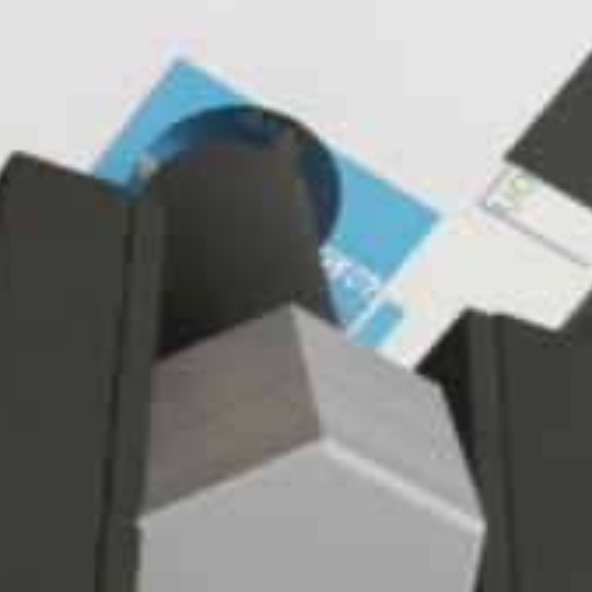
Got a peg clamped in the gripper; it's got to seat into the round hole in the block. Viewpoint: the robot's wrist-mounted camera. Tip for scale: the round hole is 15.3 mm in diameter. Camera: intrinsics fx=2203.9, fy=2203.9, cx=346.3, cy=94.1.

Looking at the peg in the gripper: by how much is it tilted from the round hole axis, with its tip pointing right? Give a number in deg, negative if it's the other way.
0
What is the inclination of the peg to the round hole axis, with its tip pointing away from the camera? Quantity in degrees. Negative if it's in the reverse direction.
0
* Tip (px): [219, 217]
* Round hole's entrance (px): [233, 201]
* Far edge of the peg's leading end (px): [235, 289]
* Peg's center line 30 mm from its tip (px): [274, 482]
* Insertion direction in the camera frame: [-0.16, -0.46, 0.88]
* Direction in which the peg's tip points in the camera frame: [-0.15, -0.46, 0.88]
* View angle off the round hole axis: 31 deg
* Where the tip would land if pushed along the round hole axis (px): [217, 205]
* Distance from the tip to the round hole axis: 1.2 mm
